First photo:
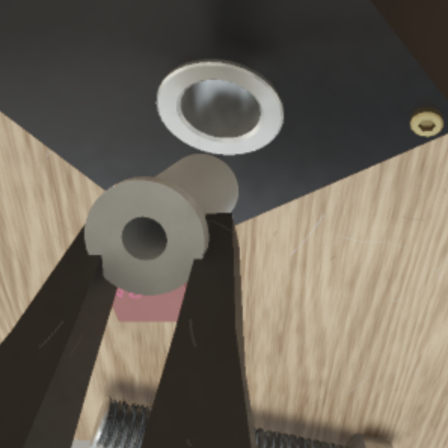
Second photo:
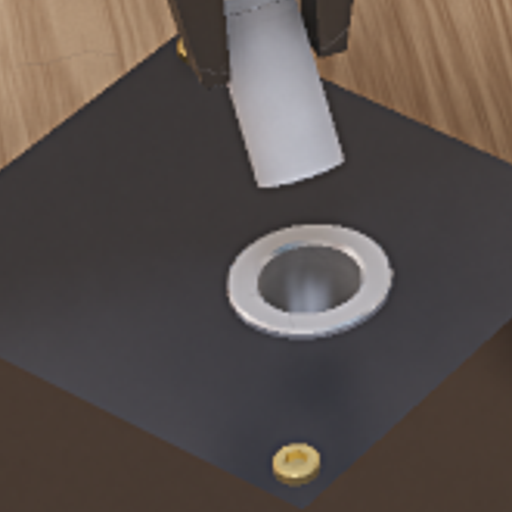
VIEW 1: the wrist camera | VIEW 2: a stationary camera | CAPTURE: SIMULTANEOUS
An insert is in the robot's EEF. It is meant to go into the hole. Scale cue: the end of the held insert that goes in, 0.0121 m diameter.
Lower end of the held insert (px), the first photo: (202, 189)
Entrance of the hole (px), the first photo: (220, 112)
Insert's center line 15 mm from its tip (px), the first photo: (172, 214)
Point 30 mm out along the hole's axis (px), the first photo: (190, 241)
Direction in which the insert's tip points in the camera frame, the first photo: [0.03, -0.21, 0.98]
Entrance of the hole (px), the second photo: (309, 276)
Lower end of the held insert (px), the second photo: (301, 172)
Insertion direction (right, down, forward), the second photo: [-0.05, 0.82, 0.58]
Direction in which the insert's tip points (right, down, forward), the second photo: [0.26, 0.96, 0.12]
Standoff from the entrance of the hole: 18.8 mm
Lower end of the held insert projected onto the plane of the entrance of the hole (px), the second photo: (309, 276)
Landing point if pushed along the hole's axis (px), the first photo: (220, 112)
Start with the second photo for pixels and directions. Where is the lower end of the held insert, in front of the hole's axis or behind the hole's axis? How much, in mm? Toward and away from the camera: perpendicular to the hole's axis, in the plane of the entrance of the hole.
0.0 mm
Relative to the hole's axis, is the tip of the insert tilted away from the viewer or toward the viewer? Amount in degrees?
32 degrees toward
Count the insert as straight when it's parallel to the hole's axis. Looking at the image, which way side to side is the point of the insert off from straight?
Right
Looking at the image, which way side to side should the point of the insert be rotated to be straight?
Left
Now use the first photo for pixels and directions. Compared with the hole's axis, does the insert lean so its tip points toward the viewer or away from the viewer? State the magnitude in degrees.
31 degrees away
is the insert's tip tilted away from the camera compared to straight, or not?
yes
